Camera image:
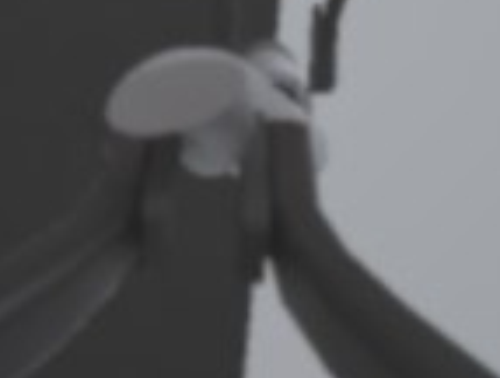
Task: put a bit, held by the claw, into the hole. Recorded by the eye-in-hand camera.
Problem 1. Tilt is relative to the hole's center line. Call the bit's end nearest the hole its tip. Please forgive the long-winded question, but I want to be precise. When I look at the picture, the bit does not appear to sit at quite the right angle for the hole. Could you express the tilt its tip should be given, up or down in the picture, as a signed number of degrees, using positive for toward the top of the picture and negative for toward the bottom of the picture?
+15°

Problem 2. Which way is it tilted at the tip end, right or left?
right

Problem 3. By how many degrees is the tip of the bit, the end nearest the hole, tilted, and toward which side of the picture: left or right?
8° to the right

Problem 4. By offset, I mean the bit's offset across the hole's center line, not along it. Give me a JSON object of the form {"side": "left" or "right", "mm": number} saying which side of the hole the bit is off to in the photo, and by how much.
{"side": "right", "mm": 3.0}
